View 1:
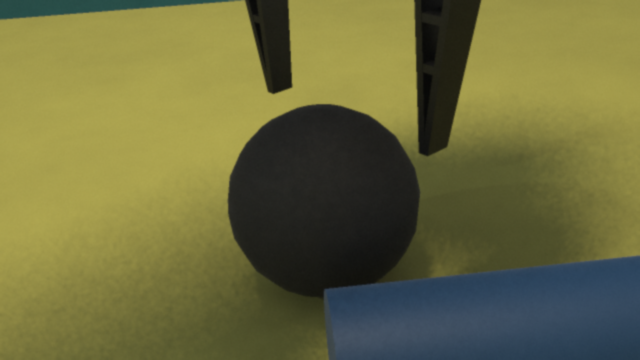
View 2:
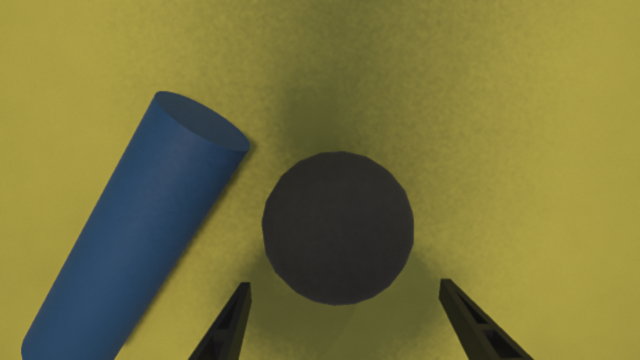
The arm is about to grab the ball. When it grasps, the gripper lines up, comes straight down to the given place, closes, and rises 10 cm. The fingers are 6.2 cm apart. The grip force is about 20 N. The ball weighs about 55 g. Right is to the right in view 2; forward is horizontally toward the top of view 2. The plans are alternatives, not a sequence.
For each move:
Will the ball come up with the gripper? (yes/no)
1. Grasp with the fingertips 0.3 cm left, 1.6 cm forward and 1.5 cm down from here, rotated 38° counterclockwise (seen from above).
yes
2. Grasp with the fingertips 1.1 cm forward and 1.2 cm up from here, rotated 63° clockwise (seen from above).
no
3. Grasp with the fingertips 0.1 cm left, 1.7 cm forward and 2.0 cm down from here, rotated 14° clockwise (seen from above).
yes
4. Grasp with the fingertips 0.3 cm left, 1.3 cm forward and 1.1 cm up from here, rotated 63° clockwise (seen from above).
no
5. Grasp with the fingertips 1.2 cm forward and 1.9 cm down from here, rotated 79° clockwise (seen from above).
yes
